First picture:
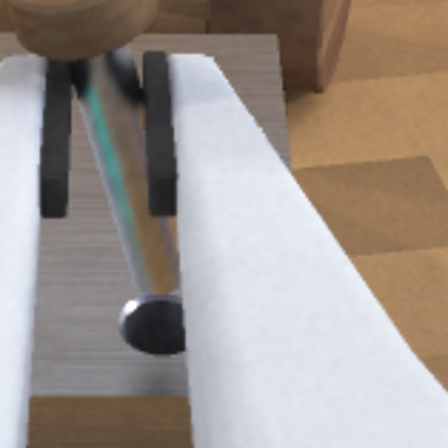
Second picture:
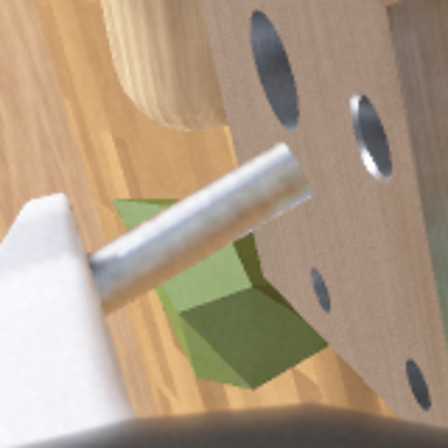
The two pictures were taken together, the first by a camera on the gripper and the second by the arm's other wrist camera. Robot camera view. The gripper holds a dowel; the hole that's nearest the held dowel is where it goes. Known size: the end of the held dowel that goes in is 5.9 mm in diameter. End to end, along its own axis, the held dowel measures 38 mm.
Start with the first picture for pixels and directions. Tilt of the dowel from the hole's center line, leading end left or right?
Right
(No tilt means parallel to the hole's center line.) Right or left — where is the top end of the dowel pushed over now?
It is pushed over to the left.
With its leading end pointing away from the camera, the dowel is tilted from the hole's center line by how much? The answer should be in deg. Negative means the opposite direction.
1
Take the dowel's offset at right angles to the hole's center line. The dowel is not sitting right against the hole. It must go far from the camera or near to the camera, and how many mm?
Far from the camera, by 1.2 mm.
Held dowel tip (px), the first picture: x=162, y=273
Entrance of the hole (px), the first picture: x=161, y=324
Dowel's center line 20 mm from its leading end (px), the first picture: x=117, y=120
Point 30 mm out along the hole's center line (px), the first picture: x=165, y=93
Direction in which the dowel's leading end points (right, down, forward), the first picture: [0.21, 0.77, 0.60]
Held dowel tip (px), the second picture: x=295, y=169
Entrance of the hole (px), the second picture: x=370, y=137
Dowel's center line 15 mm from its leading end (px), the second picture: x=157, y=250
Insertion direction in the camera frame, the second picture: [0.94, -0.32, 0.13]
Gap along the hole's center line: 8.2 mm
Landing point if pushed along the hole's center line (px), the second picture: x=375, y=142
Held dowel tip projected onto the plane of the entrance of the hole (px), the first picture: x=161, y=332
